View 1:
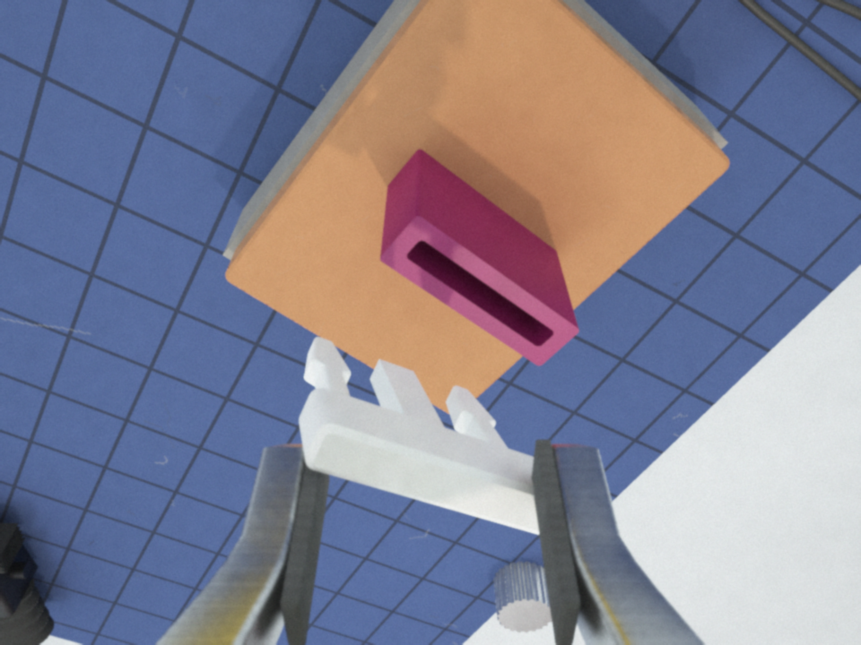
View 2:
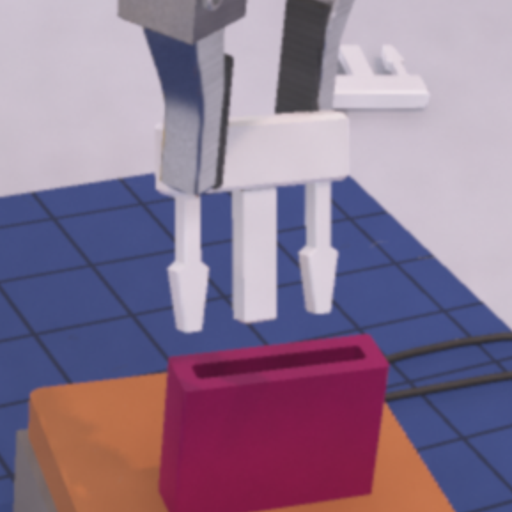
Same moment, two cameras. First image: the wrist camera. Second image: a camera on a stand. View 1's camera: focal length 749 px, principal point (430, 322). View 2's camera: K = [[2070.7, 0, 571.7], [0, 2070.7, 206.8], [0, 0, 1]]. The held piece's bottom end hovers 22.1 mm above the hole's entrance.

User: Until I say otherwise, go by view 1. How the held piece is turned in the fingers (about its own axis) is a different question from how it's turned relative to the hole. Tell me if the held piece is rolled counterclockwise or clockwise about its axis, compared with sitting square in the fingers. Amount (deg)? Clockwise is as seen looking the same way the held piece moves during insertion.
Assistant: Clockwise, 26°

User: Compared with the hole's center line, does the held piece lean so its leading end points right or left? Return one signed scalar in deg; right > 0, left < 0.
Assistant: -14

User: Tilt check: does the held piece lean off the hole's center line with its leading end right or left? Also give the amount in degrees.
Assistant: Left, 14°

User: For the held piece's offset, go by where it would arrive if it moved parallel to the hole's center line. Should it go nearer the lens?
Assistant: Yes

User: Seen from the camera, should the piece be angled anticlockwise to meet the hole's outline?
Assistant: No

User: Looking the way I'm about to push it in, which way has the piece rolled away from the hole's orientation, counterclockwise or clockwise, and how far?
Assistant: Counterclockwise, 11°.

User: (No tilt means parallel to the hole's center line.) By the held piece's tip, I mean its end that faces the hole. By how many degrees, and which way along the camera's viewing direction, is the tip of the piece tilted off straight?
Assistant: 15° away from the camera

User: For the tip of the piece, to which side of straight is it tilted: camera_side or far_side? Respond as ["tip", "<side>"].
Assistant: ["tip", "far_side"]

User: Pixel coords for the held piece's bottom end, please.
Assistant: (391, 374)

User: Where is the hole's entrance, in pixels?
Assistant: (482, 296)

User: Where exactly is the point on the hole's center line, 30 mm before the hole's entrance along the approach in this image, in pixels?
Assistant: (492, 384)

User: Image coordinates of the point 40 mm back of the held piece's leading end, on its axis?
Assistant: (441, 479)

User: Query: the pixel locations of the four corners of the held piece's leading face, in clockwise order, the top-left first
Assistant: (315, 335), (470, 390), (460, 409), (306, 356)

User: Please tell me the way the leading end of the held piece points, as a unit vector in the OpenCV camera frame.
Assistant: [-0.24, -0.33, 0.91]

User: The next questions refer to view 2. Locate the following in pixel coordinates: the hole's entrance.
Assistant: (280, 361)

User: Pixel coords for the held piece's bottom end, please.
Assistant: (255, 320)

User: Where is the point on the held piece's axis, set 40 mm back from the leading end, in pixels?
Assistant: (253, 127)

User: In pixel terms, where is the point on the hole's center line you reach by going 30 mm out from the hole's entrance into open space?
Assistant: (293, 244)

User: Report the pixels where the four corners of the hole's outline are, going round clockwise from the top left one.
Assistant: (190, 365), (358, 345), (367, 358), (197, 379)

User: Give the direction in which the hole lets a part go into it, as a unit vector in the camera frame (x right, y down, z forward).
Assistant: [-0.16, 0.87, 0.47]

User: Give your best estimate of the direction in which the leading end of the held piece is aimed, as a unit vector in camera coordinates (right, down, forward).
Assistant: [-0.02, 0.99, 0.17]

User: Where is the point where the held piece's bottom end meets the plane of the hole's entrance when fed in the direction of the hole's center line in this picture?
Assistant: (246, 407)

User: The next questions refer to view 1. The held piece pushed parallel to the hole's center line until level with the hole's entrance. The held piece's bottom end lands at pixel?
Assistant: (395, 311)

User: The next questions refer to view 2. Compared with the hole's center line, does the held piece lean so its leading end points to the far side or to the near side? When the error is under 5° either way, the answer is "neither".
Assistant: Near side

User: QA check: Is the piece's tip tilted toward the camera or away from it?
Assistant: The tip is tilted 19° toward the camera.
